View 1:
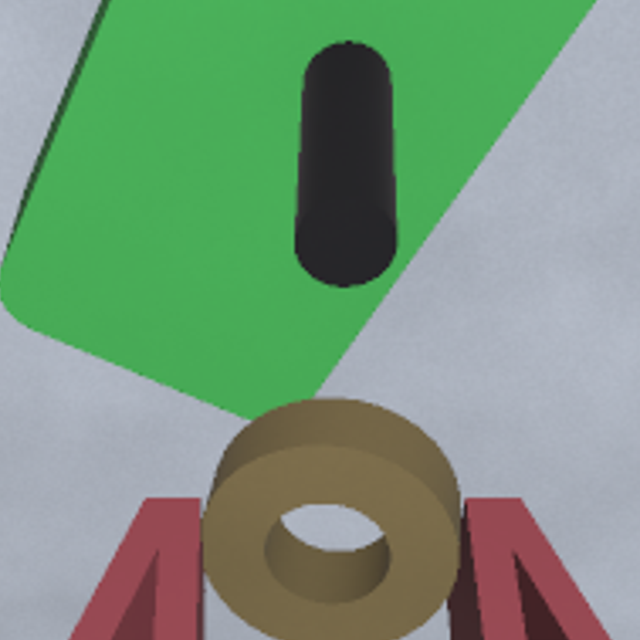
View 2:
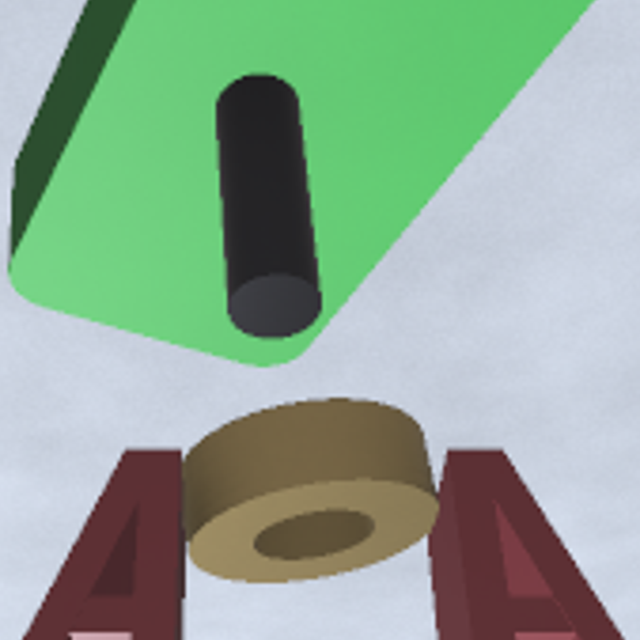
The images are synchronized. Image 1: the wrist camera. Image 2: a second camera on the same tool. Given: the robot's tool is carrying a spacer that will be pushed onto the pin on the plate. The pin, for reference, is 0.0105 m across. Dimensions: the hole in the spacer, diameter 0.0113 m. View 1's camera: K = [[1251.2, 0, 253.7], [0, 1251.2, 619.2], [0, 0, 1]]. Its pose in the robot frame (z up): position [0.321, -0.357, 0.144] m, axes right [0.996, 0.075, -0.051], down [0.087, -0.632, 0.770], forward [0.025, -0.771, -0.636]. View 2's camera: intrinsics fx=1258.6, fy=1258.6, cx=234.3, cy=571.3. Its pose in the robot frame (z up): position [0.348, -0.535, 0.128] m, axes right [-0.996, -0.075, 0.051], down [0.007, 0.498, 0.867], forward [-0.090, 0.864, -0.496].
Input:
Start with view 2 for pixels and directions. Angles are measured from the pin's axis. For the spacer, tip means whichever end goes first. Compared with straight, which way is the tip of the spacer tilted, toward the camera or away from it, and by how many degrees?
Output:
Toward the camera, 9°
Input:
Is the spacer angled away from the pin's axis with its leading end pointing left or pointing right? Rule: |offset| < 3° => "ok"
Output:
left
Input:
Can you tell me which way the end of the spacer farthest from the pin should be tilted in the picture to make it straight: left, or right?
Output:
Left
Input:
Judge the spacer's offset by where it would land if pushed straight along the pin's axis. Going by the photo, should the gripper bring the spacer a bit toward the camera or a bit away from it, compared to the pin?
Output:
A bit away from the camera, 10 mm.
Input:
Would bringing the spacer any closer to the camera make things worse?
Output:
Yes
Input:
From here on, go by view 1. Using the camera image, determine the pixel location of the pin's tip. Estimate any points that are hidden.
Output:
(345, 243)
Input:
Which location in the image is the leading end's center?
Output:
(335, 503)
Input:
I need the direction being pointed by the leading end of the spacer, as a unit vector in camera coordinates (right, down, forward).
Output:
[0.14, -0.66, 0.74]
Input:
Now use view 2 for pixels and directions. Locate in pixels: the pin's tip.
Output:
(274, 307)
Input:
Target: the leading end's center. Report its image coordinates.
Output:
(300, 458)
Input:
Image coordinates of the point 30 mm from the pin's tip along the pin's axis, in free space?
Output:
(295, 539)
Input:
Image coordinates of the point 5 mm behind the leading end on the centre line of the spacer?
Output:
(309, 507)
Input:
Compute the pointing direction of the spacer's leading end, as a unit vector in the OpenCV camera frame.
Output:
[-0.14, -0.93, 0.35]
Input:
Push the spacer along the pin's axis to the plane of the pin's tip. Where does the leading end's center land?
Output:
(280, 243)
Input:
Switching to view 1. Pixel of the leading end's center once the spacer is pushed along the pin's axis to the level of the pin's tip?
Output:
(338, 323)
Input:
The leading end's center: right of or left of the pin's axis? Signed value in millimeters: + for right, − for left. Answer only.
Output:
-1
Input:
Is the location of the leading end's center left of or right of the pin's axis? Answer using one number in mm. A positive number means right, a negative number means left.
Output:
-1
